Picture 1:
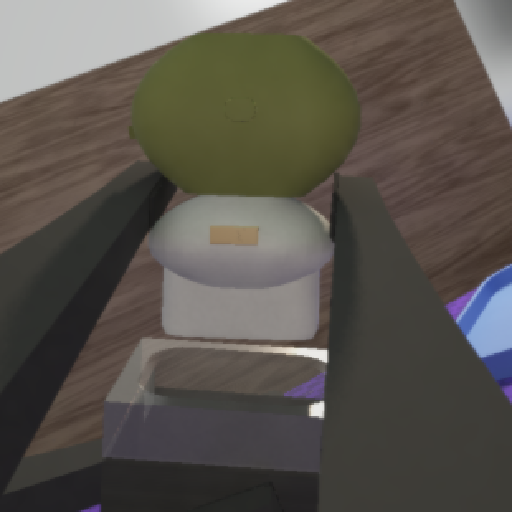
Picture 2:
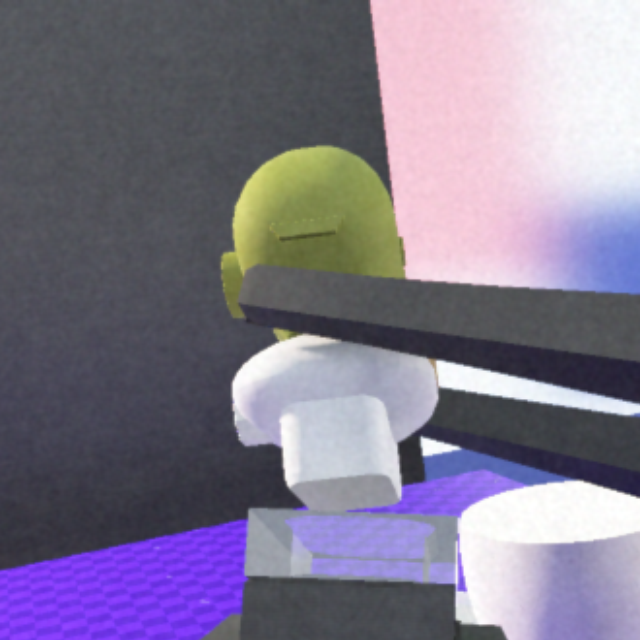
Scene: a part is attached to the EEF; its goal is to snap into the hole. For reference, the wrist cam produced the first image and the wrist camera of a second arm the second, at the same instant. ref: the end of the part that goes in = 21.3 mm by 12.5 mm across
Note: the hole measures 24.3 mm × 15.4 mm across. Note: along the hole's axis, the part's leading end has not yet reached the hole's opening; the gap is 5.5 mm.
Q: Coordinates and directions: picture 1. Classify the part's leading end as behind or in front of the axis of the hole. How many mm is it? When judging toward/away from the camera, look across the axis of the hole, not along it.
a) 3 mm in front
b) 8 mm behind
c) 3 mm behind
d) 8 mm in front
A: c
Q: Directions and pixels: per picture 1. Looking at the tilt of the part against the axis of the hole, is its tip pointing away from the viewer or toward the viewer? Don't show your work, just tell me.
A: toward
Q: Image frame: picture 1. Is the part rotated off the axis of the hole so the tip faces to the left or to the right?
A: right
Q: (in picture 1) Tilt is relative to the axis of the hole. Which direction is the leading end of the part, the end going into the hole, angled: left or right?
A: right
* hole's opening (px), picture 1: (238,374)
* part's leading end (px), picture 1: (242,329)
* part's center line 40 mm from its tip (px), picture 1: (250,45)
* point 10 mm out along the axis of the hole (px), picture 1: (242,304)
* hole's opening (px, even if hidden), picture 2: (366,539)
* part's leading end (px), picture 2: (347,494)
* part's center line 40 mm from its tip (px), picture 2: (319,188)
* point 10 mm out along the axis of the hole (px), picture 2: (370,460)
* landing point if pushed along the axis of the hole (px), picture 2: (345,538)
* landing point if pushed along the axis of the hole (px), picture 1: (239,367)
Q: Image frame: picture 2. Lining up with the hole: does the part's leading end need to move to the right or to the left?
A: right
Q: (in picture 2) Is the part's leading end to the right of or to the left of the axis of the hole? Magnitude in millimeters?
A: left, 3 mm
